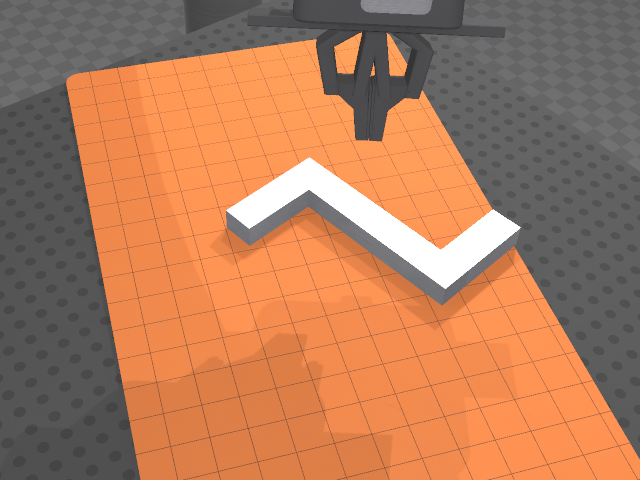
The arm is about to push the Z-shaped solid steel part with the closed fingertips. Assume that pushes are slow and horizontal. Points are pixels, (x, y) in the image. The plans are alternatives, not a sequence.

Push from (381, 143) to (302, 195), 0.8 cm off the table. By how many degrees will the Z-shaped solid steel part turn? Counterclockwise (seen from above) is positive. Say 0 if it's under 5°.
20

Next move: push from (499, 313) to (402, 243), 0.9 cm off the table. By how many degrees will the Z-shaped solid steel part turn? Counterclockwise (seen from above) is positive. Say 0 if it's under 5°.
0

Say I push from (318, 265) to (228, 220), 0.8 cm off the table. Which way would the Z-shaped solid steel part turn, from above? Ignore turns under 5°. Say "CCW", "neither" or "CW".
CW

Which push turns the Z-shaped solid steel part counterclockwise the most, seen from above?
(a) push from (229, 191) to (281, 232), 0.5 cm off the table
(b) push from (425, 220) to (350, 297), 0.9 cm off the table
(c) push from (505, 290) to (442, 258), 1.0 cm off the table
(a)

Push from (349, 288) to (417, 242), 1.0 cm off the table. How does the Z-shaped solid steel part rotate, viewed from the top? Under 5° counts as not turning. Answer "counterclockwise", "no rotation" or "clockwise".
counterclockwise
